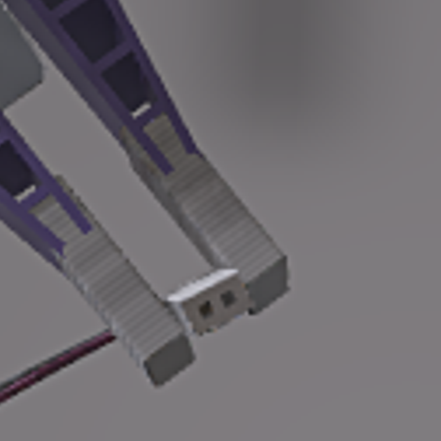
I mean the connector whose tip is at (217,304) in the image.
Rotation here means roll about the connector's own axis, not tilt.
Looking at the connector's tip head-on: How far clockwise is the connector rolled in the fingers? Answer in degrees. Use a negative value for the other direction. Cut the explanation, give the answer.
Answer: 9
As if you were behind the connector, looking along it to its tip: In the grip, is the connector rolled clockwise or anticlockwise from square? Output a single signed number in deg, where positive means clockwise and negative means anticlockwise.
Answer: -9
